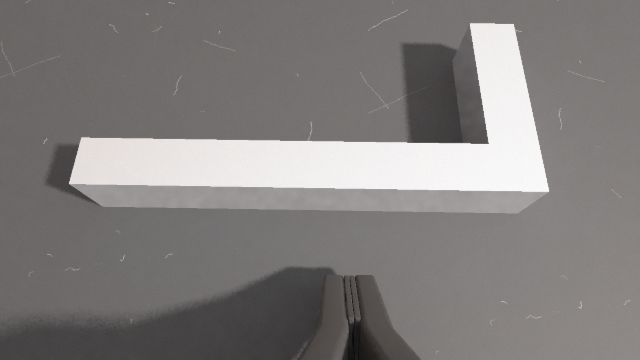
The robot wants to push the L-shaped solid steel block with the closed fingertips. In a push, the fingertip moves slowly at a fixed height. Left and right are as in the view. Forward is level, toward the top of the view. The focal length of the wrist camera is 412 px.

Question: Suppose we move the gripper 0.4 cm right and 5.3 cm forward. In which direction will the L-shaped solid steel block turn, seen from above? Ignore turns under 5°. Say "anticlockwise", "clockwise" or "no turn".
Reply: no turn

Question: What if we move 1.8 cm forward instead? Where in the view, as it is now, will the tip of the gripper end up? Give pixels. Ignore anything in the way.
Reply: (347, 243)
